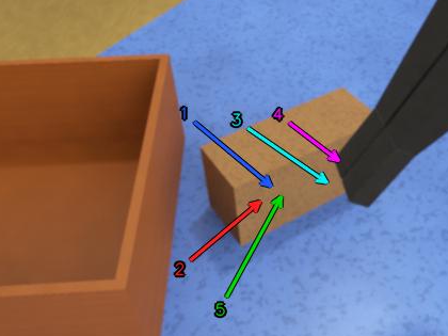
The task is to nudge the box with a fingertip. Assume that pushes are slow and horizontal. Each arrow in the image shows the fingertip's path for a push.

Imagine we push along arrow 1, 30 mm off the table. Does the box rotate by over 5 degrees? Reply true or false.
true
